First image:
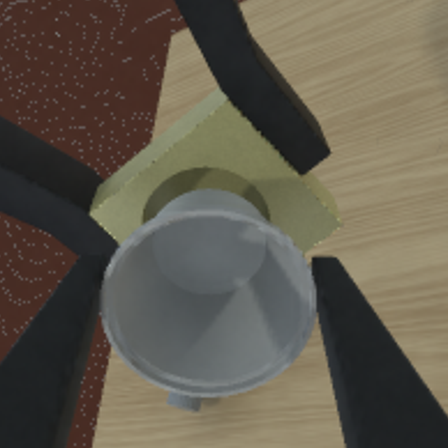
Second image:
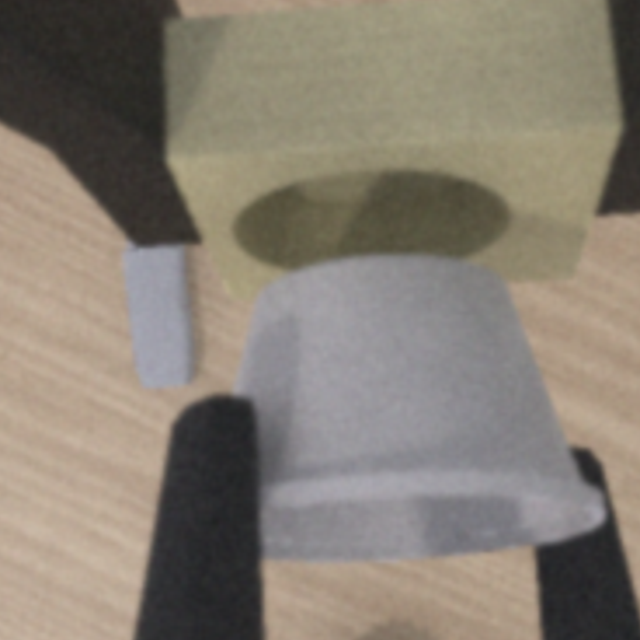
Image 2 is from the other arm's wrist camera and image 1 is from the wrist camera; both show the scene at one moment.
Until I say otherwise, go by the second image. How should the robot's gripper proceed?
It's lined up and straight, so push it straight in.
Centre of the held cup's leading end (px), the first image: (209, 243)
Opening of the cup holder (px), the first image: (206, 226)
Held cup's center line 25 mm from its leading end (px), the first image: (208, 305)
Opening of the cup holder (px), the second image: (371, 228)
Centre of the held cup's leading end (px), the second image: (381, 300)
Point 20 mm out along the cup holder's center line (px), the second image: (381, 399)
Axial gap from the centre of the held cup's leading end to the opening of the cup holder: 8 mm
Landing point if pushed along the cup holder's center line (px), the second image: (377, 230)
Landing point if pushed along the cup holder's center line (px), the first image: (209, 226)
